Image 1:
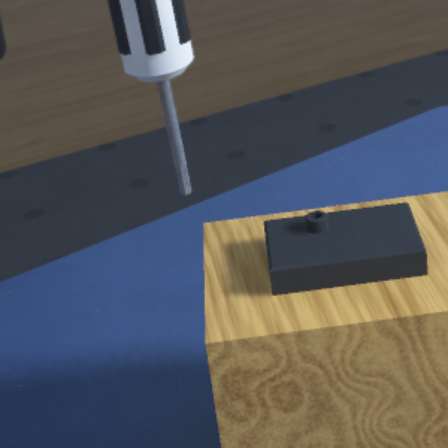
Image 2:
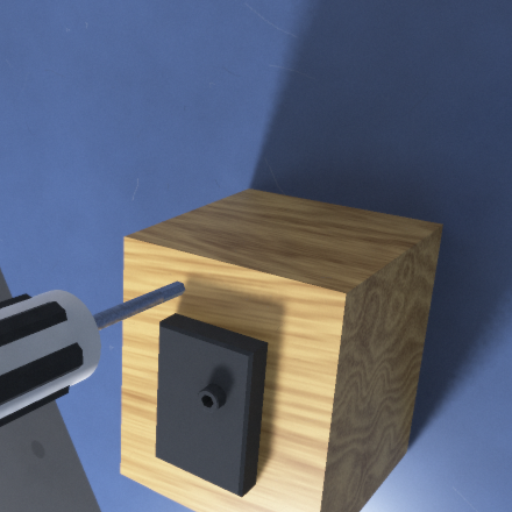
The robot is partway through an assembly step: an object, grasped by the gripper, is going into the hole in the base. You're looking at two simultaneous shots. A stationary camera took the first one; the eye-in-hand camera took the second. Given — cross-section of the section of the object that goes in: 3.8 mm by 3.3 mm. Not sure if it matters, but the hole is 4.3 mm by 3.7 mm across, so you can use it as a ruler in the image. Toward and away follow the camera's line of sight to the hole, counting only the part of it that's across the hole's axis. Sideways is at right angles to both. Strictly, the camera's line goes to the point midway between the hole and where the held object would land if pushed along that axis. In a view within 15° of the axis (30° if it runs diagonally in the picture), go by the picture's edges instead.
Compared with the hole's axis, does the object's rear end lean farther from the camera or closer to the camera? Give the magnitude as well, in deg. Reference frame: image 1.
1° closer
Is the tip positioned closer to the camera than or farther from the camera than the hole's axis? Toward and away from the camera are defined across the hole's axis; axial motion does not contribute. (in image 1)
closer
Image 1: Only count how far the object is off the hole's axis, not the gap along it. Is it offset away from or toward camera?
Toward
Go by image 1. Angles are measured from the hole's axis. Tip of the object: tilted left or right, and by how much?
Right by 3°
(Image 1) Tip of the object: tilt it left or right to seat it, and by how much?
Left by 3°
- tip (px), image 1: [186, 192]
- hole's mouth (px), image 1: [316, 215]
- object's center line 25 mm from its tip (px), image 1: [171, 121]
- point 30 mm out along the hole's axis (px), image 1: [307, 131]
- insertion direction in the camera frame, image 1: [0.10, 0.92, 0.37]
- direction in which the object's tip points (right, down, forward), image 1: [0.14, 0.91, 0.38]
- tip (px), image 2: [180, 287]
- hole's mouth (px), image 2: [207, 401]
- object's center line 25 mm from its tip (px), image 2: [120, 312]
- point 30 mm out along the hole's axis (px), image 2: [146, 445]
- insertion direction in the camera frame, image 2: [0.65, -0.25, 0.72]
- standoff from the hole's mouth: 1.5 cm
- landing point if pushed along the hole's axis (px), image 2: [210, 272]
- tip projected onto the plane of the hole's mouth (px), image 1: [192, 233]
